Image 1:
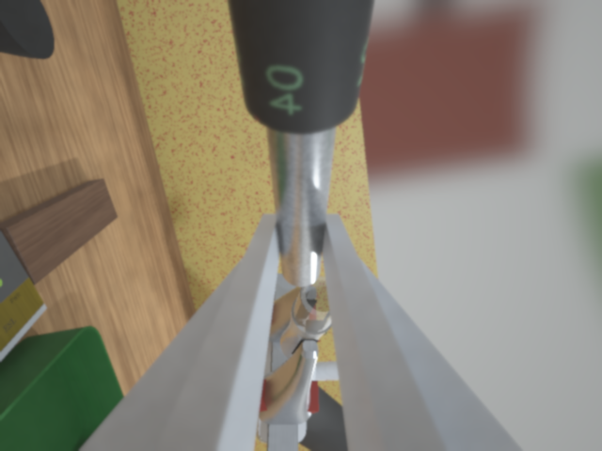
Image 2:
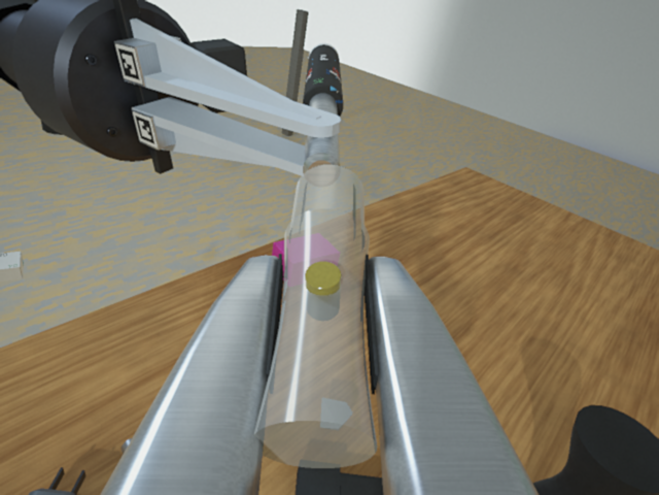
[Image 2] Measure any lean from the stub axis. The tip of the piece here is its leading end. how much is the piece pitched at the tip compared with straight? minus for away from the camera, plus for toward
+9°

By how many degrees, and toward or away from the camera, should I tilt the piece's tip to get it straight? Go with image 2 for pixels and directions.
9 degrees, away from the camera.

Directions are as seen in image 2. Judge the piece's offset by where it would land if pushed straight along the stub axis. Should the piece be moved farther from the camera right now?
Yes

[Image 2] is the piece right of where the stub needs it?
yes

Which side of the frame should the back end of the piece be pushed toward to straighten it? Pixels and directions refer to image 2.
Right

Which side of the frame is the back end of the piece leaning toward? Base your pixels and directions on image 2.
Left
